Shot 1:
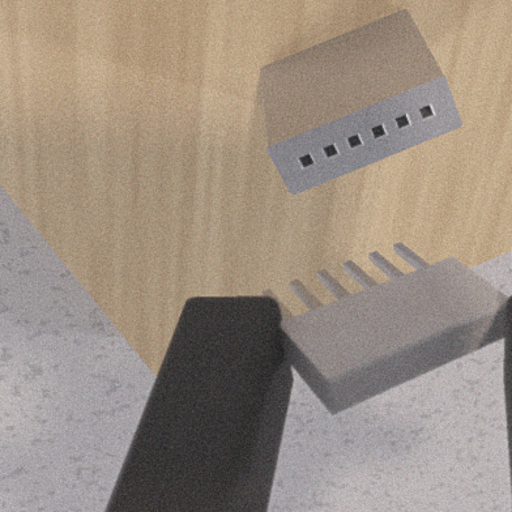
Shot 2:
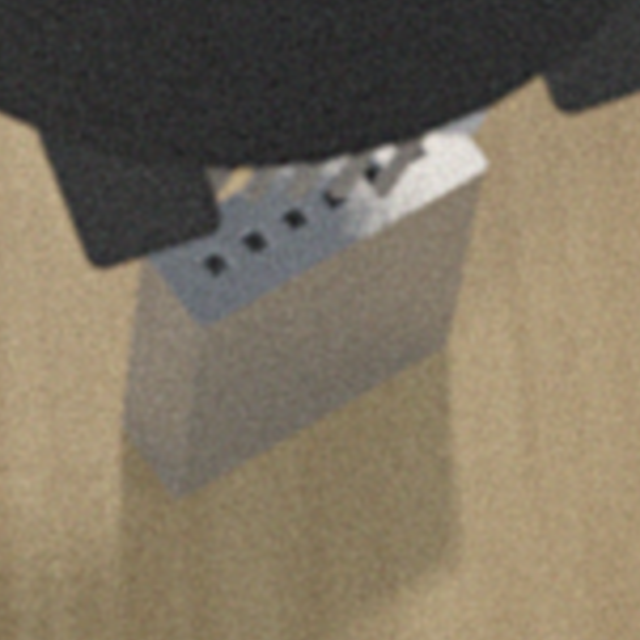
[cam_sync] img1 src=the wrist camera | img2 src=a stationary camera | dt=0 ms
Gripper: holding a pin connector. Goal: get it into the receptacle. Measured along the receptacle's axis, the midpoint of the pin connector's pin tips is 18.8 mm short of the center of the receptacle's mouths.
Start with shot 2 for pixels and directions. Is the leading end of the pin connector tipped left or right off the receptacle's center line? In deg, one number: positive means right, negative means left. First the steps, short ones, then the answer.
Leading end at [272, 194]
10 mm back along its center line: [327, 109]
If it were straight, that would be at [283, 125]
The difference has a component of 41.4 px right
At about 14.55 px/mm, that's 41.4 / 14.55 = 2.8 mm
Its rear end leans asin(2.8 / 10) = 16° that way, so its leading end points left
Answer: -16

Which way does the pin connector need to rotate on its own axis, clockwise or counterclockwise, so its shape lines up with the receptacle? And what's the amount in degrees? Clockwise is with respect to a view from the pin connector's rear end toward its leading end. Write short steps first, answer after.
Across its leading end, its midline runs from [156, 197] to [386, 191]
Matched to the receptacle, that would run from [173, 230] to [368, 159]
So it's rolled about 17° clockwise
Answer: Counterclockwise, 17°

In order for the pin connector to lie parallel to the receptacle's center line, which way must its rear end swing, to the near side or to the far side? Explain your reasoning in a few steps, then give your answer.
Leading end at [272, 194]
10 mm back along its center line: [327, 109]
If it were straight, that would be at [283, 125]
The difference has a component of 28.4 px to the far side
At about 12.58 px/mm, that's 28.4 / 12.58 = 2.3 mm
Its rear end leans asin(2.3 / 10) = 13° that way, so its leading end points to the near side
Answer: Near side

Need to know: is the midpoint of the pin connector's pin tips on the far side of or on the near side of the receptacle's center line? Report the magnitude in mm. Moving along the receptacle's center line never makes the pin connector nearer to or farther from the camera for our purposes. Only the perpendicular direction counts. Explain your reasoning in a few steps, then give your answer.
Shot 2: leading end at [272, 194], receptacle at [314, 205]
Shot 1: leading end at [334, 269], receptacle at [366, 136]
Let g be the gap along the axis, d the offset away from shot 2's camera, and s the offset to the right in shot 2
s ≈ -3.1 mm
In shot 2 it looks 0.3 mm out along the axis: 0.48 g + 0.88 d + 0.01 s = 0.3
In shot 1 it looks 14.0 mm out along the axis: 0.45 g - 0.71 d + 0.53 s = 14.0
Solving: g = 19.0 mm, d = -10.0 mm
Answer: Near side, 10.0 mm
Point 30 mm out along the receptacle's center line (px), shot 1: [405, 261]
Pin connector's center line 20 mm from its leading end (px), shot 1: [420, 349]
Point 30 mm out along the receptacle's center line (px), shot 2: [348, 0]
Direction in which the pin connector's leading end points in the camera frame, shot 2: [-0.33, 0.68, 0.66]
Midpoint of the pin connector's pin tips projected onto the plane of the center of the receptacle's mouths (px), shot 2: [253, 318]
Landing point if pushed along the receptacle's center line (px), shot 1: [320, 192]
